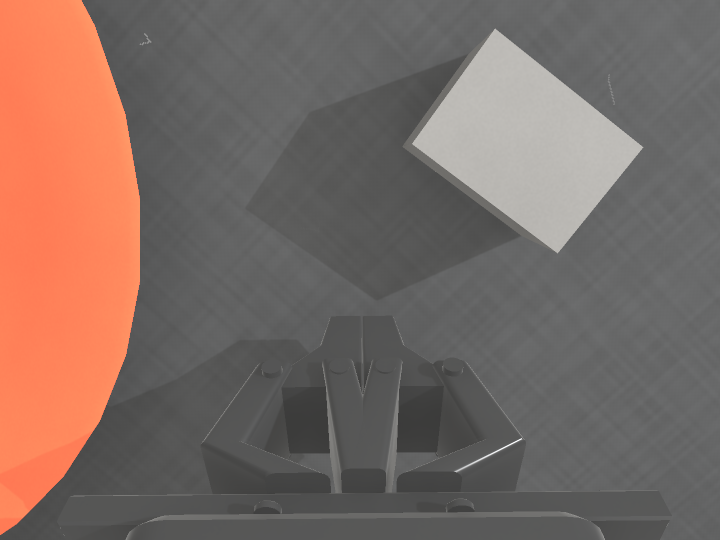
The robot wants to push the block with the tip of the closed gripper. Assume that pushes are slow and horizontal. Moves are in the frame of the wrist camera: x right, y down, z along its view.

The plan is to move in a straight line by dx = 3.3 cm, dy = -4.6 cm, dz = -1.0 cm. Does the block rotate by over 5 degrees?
No

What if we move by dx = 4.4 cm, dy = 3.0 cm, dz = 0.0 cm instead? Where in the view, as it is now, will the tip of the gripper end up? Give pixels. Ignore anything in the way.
(525, 458)

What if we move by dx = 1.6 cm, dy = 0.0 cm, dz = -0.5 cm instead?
(423, 351)
